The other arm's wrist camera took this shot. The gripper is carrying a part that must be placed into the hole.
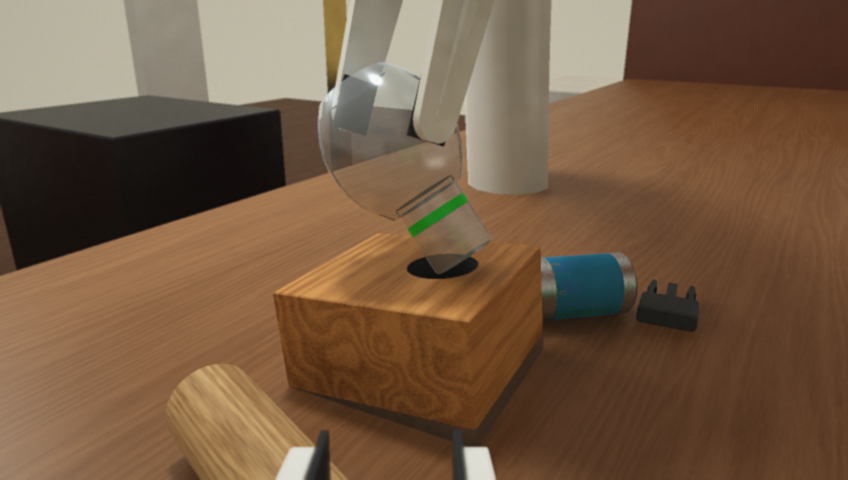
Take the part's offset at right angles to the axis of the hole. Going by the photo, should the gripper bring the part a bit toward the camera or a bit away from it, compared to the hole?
A bit away from the camera, 11.0 mm.
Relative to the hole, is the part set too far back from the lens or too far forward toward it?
Too far forward toward the lens, 11.0 mm.
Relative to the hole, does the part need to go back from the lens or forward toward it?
Back from the lens, 11.0 mm.
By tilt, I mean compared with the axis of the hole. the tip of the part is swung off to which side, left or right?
right
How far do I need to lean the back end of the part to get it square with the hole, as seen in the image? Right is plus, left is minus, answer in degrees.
29°
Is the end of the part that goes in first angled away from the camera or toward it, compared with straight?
toward
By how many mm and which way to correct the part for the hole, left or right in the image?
9.8 mm left
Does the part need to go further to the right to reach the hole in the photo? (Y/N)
N
